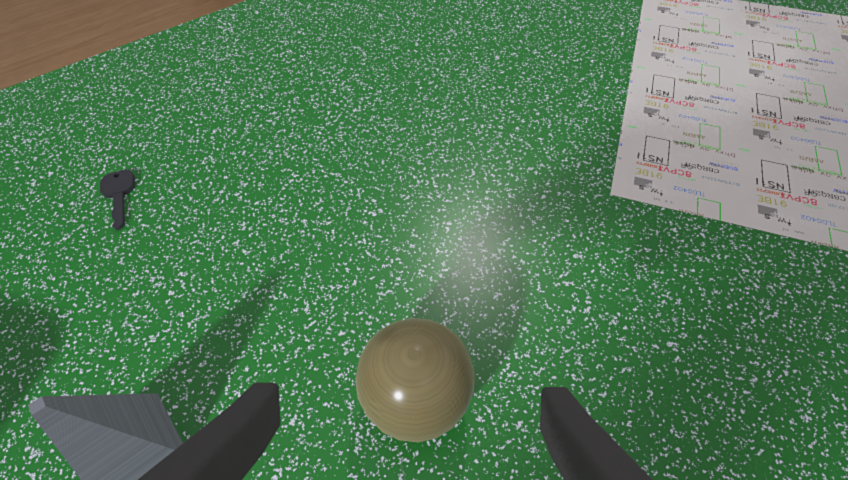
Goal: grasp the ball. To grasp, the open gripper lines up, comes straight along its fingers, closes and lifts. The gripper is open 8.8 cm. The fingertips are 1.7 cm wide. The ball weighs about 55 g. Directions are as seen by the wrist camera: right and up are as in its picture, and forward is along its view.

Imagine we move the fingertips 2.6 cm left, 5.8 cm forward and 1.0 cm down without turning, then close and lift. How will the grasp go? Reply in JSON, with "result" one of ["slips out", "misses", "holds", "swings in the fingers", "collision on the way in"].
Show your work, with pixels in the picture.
Open fingertips: (260, 384) and (451, 387)
Their height above the table: 3.4 cm
Way in: a finger hits the ball at (453, 397).
Answer: {"result": "collision on the way in"}
